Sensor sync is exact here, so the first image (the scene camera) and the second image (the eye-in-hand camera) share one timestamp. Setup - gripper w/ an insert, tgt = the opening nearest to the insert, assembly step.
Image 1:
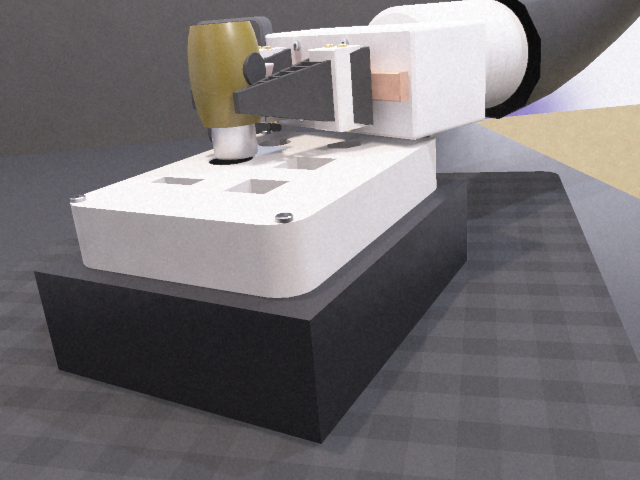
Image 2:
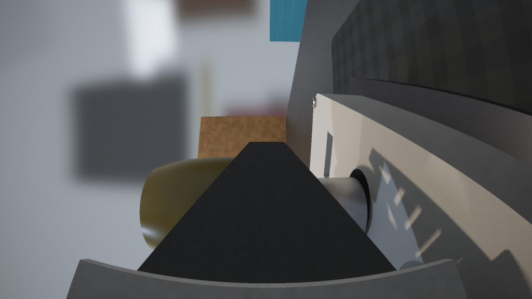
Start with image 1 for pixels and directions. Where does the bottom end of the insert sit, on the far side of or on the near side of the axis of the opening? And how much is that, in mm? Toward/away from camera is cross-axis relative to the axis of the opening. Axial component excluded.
Far side, 2 mm
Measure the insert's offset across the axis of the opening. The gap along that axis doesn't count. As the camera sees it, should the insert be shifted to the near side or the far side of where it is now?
the near side
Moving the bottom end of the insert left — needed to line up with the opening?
Yes
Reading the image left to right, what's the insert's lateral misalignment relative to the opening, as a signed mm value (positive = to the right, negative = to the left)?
+3 mm
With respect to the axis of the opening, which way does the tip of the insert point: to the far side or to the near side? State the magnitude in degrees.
0°
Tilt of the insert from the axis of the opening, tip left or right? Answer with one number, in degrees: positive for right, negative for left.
0
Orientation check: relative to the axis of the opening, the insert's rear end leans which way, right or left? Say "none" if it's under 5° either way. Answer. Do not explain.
none
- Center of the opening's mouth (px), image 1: (231, 159)
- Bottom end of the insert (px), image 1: (236, 155)
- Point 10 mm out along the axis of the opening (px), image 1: (228, 137)
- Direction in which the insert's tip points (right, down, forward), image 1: [0.08, 0.94, 0.34]
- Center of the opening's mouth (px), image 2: (356, 202)
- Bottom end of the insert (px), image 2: (354, 211)
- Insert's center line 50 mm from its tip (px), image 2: (175, 210)
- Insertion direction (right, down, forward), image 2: [1.00, 0.00, 0.00]
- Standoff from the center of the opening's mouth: 2 mm
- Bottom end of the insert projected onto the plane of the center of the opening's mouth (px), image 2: (359, 210)
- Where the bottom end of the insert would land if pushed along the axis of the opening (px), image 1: (236, 158)
